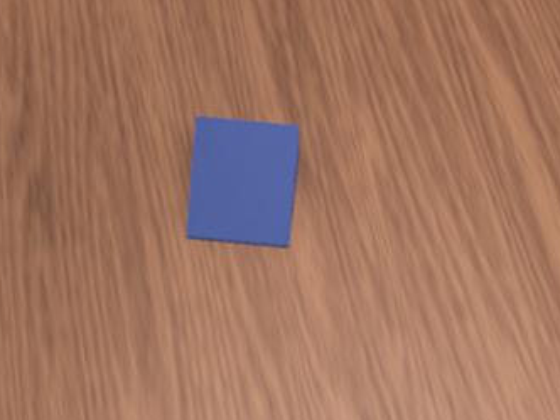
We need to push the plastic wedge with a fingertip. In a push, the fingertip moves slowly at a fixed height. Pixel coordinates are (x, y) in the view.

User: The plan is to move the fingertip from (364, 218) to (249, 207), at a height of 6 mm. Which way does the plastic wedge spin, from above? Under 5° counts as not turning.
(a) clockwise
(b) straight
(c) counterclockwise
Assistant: a
